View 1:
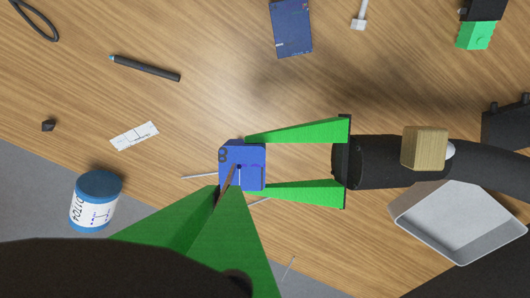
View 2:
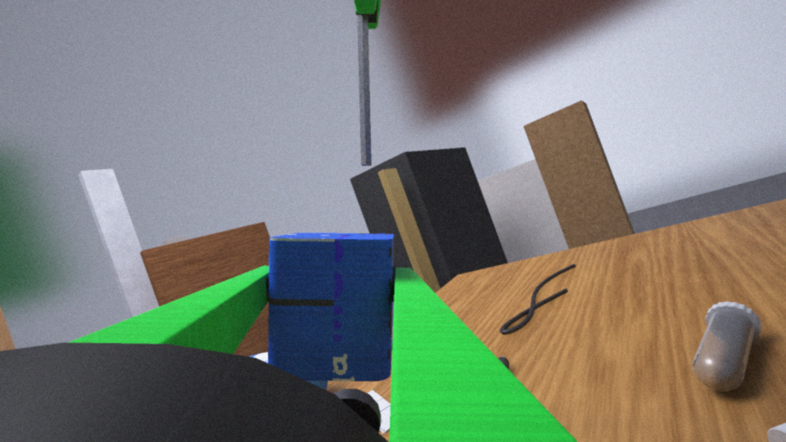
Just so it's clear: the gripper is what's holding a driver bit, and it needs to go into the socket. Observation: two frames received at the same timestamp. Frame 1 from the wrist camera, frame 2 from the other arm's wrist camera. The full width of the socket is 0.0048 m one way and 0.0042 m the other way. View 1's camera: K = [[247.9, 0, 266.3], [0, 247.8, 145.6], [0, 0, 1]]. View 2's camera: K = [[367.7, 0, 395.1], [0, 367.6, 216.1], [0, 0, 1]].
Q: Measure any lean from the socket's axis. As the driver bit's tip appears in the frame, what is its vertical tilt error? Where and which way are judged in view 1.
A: Tip tilted up
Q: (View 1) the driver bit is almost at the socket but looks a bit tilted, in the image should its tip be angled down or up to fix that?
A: its tip should be angled down.
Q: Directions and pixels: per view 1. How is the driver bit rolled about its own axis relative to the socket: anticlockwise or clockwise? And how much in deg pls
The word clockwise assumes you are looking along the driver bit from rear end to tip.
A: Unclear from this view: somewhere between 36° clockwise and 10° anticlockwise. A closer look or another angle would help.
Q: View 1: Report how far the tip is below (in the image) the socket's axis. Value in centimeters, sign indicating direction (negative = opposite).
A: -0.72
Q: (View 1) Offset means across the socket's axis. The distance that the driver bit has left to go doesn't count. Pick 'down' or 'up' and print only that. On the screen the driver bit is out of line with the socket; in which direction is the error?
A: up
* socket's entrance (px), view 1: (238, 166)
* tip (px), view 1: (234, 165)
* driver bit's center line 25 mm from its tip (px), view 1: (230, 176)
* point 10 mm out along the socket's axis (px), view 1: (237, 169)
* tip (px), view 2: (366, 165)
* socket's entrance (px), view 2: (345, 235)
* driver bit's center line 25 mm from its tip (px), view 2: (364, 95)
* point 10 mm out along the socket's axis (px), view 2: (345, 207)
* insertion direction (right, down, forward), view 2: [-0.01, 1.00, 0.00]
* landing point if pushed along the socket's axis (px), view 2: (365, 235)
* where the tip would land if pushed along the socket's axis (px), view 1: (238, 157)
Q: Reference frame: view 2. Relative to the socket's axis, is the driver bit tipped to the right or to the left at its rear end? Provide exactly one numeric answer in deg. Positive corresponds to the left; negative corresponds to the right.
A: +2
